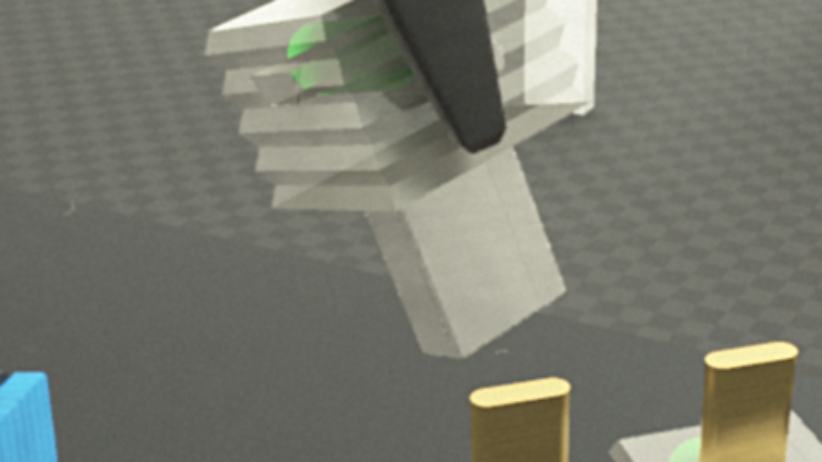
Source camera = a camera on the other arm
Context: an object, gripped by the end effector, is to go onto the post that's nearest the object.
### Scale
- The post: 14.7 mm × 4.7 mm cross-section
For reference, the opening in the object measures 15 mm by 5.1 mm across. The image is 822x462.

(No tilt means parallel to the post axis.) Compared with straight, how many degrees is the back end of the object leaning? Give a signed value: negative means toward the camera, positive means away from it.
+8°

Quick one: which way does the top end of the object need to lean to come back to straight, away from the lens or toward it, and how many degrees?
Toward the lens, 8°

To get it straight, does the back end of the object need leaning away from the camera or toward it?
Toward the camera

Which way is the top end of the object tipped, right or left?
It's tipped left.

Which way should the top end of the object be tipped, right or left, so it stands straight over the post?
It should be tipped right.

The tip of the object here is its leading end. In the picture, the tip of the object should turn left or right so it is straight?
left

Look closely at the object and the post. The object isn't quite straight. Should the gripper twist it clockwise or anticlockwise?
clockwise

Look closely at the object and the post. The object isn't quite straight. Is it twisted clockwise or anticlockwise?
anticlockwise

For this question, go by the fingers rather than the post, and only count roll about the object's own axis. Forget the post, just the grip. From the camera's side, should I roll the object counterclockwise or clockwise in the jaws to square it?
clockwise

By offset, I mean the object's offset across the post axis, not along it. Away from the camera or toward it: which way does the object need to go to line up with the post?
away

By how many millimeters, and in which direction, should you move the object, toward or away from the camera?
4.1 mm away from the camera

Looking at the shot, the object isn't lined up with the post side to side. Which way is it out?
Left

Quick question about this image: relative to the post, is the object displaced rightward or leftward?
It's displaced leftward.

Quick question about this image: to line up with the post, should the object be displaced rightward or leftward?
It should be displaced rightward.
